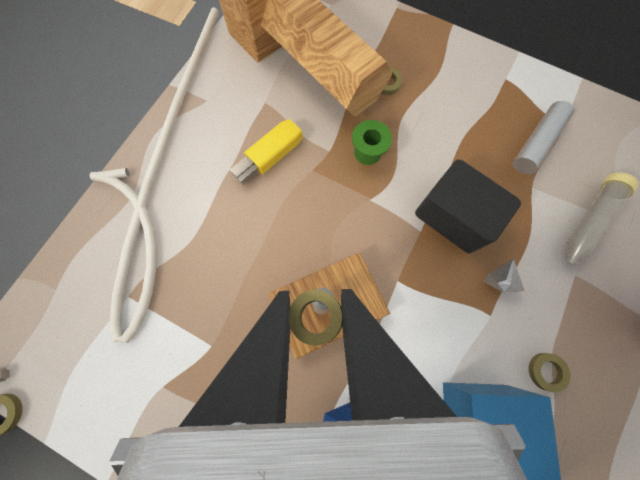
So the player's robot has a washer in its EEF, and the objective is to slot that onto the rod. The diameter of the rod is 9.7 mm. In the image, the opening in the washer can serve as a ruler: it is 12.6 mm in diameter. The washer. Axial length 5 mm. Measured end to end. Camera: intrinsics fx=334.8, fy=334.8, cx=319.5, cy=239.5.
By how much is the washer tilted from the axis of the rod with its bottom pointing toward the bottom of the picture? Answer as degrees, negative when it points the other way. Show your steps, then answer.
Bottom at (317, 317)
10 mm back along its center line: (312, 316)
If it were straight, that would be at (317, 316)
The difference has a component of 0.1 px toward the bottom of the picture
At about 2.75 px/mm, that's 0.1 / 2.75 = 0.0 mm
Its tail end leans asin(0.0 / 10) = 0° that way
Answer: 0

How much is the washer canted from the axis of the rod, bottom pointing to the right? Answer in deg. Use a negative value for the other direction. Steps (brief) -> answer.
Bottom at (317, 317)
10 mm back along its center line: (312, 316)
If it were straight, that would be at (317, 316)
The difference has a component of 4.9 px to the left
At about 2.68 px/mm, that's 4.9 / 2.68 = 1.8 mm
Its tail end leans asin(1.8 / 10) = 10° that way, so its bottom points to the right
Answer: 10

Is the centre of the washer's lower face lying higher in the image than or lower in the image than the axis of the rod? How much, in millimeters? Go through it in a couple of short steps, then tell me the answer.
Bottom at (317, 317), rod at (323, 298)
Gap along the axis ≈ 9.0 mm
Pushed straight on, it lands at (317, 318)
Its miss has a component of 20.0 px toward the bottom of the picture
Scale that way ≈ 2.36 px/mm
Offset = 20.0 / 2.36 = 8.5 mm
Answer: 8.5 mm lower

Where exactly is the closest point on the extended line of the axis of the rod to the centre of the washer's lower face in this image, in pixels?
(323, 296)
